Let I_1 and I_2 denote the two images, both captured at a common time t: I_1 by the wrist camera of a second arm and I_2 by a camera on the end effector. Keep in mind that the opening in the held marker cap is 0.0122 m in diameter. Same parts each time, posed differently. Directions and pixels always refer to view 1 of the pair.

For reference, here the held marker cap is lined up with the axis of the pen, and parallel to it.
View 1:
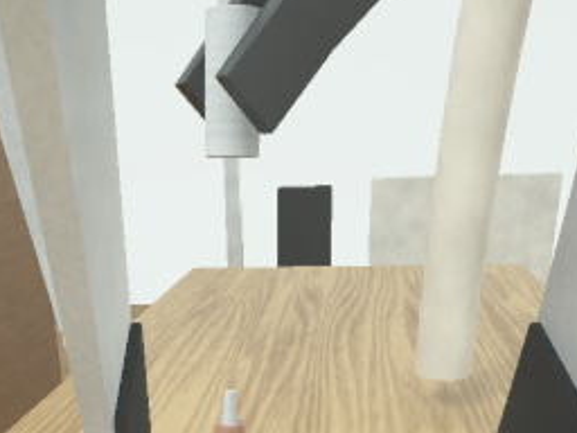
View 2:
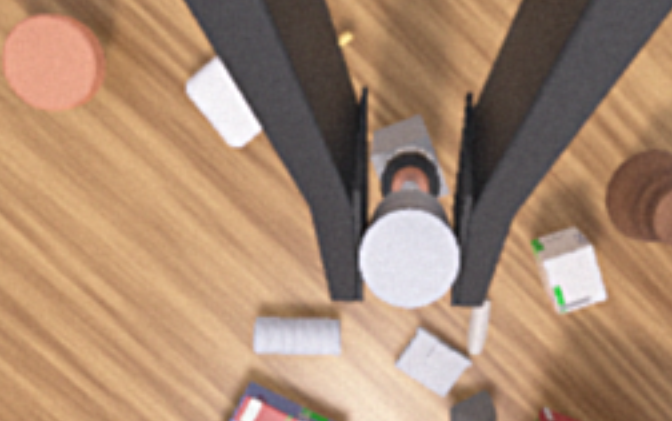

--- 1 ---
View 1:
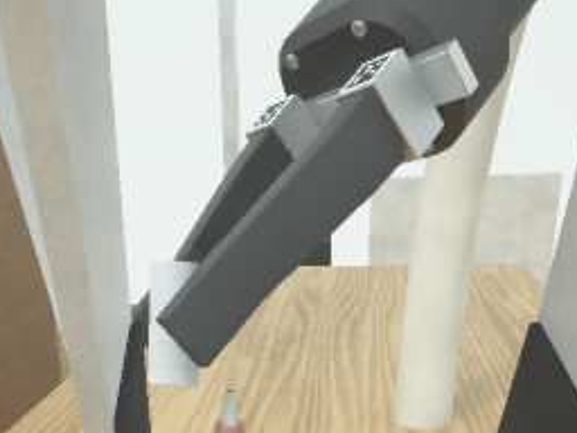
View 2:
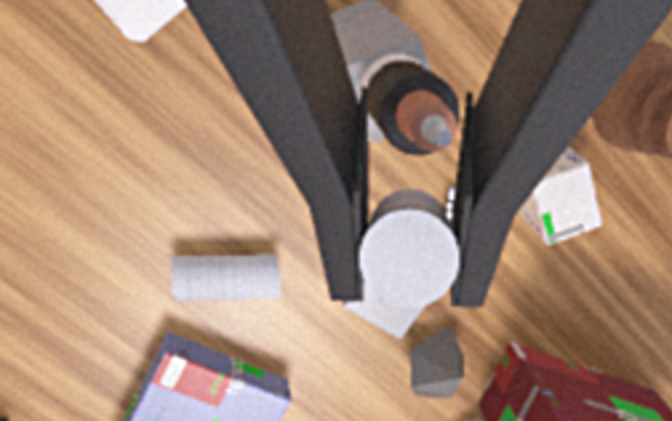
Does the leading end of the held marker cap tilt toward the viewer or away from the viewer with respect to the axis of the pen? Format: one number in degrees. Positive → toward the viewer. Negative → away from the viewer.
13
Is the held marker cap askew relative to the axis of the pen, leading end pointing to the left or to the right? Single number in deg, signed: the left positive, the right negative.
2
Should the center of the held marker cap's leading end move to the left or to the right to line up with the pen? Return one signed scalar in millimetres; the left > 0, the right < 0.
-18.1
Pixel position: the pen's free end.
[230, 390]

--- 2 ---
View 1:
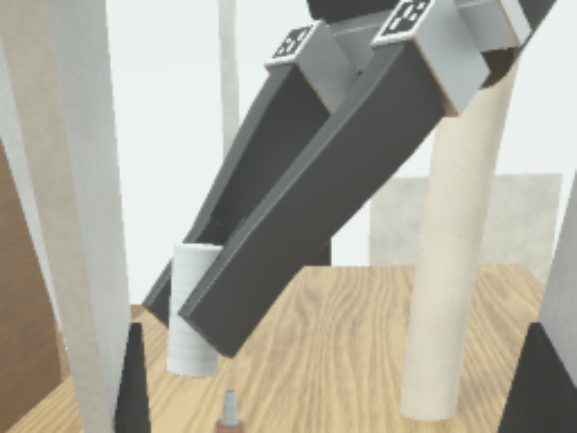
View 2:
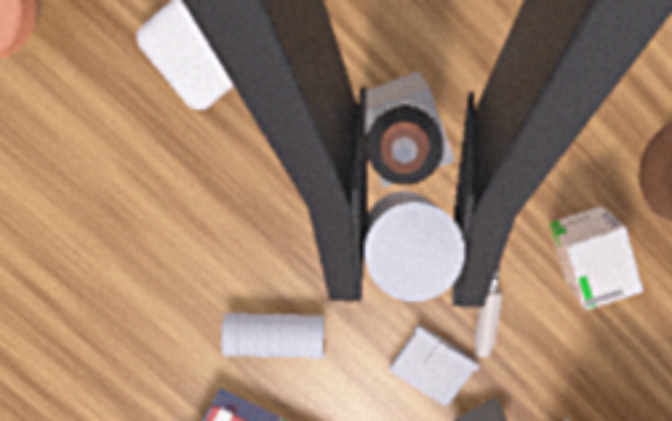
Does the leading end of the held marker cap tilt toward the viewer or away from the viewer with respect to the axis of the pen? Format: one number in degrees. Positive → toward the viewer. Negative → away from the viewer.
-1
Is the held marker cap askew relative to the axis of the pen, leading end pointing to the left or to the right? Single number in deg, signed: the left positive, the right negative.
4
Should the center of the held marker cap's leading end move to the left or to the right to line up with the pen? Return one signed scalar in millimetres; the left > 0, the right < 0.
-11.9
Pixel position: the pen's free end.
[230, 390]

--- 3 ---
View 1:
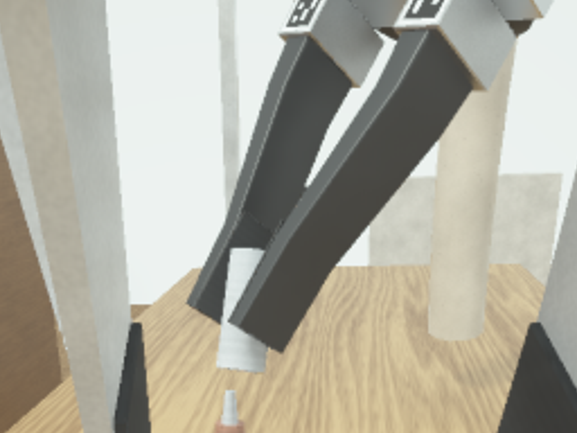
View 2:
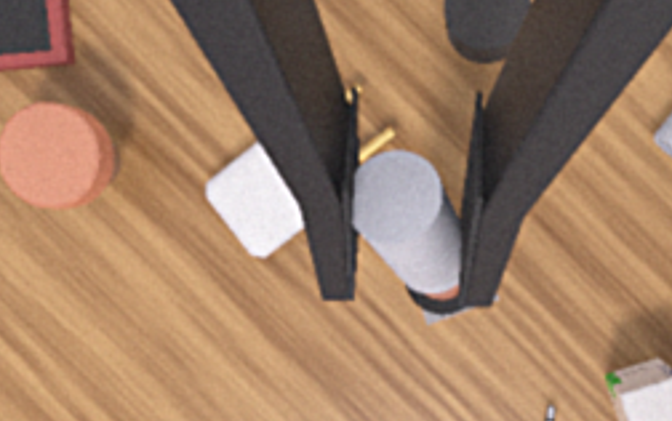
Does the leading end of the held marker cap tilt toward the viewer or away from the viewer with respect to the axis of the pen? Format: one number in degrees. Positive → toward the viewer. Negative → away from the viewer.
13
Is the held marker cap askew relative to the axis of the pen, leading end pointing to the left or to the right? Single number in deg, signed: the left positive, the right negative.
7
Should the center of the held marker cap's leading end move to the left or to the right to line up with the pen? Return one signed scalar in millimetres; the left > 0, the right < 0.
3.2
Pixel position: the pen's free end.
[230, 390]

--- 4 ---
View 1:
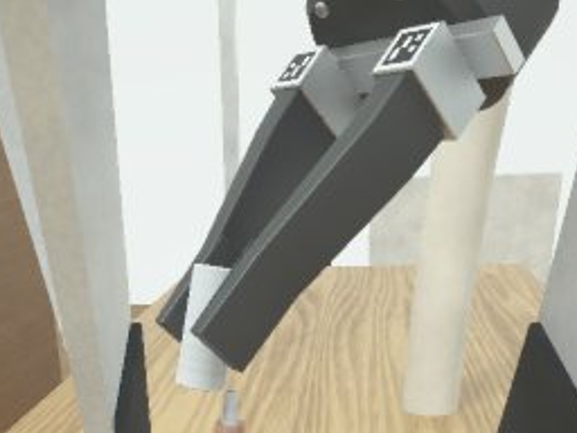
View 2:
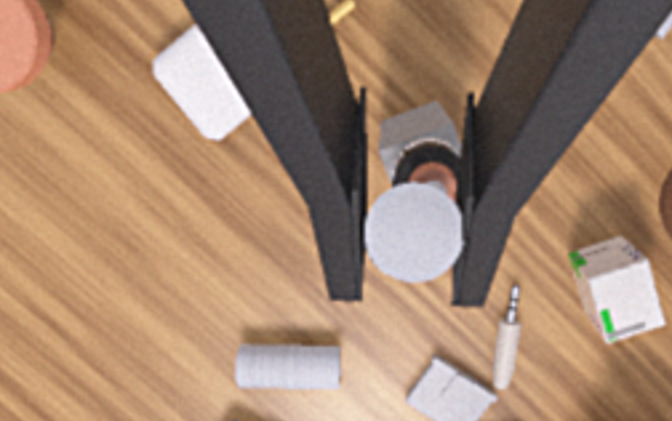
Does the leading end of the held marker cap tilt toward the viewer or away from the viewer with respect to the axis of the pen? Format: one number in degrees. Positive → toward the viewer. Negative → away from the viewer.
3
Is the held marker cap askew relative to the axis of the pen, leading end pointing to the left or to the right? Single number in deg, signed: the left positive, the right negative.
10
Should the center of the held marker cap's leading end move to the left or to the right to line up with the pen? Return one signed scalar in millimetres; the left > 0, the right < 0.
-9.9
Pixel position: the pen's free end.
[230, 390]
